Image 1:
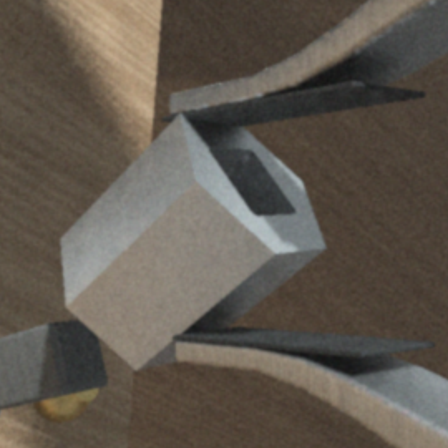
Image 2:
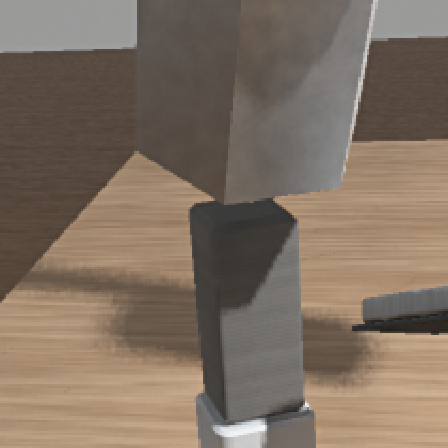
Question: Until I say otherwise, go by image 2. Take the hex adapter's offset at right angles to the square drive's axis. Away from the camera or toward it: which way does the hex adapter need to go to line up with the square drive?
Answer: away
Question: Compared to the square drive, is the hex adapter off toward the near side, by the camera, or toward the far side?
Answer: Toward the near side, 7.1 mm.
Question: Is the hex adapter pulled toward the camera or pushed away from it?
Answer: pulled
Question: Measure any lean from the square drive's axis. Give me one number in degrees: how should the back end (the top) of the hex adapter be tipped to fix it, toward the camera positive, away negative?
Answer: -20°
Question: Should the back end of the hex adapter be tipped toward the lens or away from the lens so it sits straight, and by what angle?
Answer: Away from the lens, 20°
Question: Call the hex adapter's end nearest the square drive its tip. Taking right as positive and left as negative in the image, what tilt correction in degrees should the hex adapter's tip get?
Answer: 8°
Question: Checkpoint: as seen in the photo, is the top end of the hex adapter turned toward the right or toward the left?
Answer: right
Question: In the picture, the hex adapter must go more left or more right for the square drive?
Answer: More left
